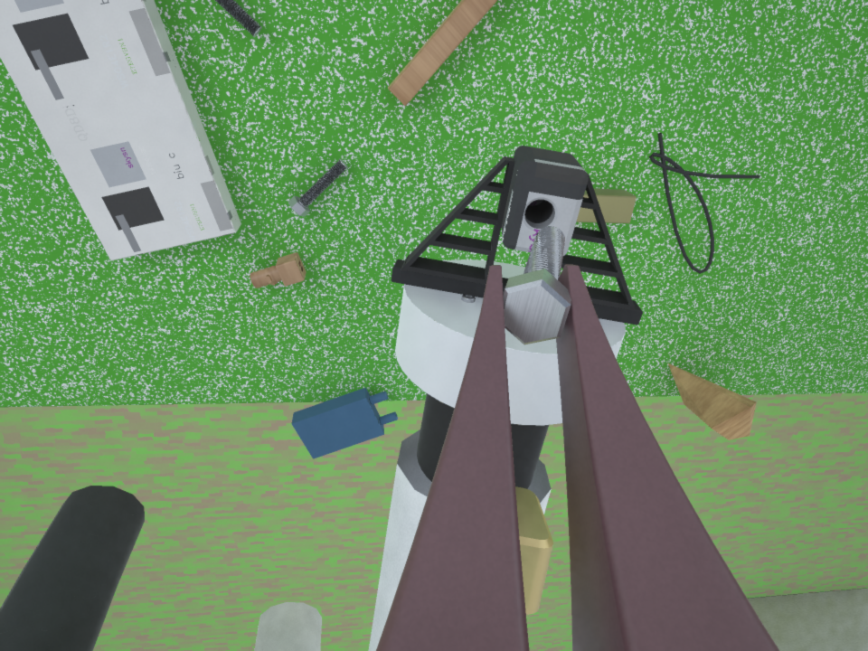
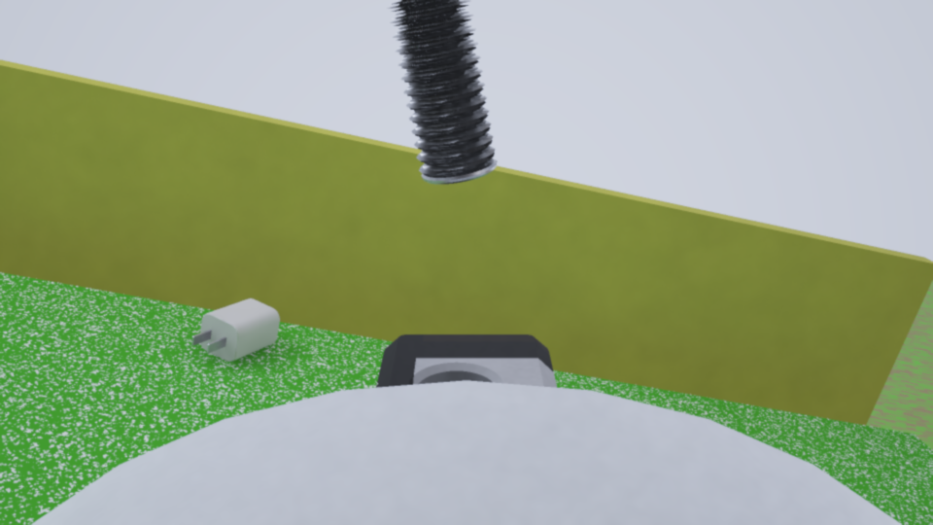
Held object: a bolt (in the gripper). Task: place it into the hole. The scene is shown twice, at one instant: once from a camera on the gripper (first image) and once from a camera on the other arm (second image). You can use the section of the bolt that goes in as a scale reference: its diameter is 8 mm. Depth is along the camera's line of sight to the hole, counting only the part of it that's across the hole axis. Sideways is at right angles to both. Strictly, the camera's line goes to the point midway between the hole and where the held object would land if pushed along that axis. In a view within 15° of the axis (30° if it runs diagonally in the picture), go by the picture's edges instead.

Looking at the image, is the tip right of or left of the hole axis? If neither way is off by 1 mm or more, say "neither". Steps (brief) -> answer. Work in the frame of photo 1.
Tip at (549, 240), hole at (539, 214)
Gap along the axis ≈ 24.1 mm
Pushed straight in, it lands at (541, 214)
Its miss has a component of 1.8 px right
Scale that way ≈ 3.39 px/mm
Offset = 1.8 / 3.39 = 0.5 mm
Answer: neither

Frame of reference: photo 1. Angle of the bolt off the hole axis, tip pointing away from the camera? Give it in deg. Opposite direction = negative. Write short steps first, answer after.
Tip at (549, 240)
30 mm back along its center line: (539, 283)
If it were straight, that would be at (564, 285)
The difference has a component of 8.5 px closer to the camera
At about 4.26 px/mm, that's 8.5 / 4.26 = 2.0 mm
Its tail end leans asin(2.0 / 30) = 4° that way, so its tip points farther from the camera
Answer: 4

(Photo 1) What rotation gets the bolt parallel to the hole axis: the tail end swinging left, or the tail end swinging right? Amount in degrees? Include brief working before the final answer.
Tip at (549, 240)
30 mm back along its center line: (539, 283)
If it were straight, that would be at (564, 285)
The difference has a component of 22.7 px left
At about 4.81 px/mm, that's 22.7 / 4.81 = 4.7 mm
Its tail end leans asin(4.7 / 30) = 9° that way, so its tip points right
Answer: 9° right
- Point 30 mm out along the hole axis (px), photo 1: (550, 248)
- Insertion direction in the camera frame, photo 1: [0.09, -0.47, 0.88]
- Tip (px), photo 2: (459, 172)
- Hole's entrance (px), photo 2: (456, 384)
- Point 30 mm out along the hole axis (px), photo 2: (454, 115)
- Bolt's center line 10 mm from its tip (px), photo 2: (441, 73)
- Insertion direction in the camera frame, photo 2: [0.00, 0.94, 0.35]
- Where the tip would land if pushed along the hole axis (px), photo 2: (460, 383)
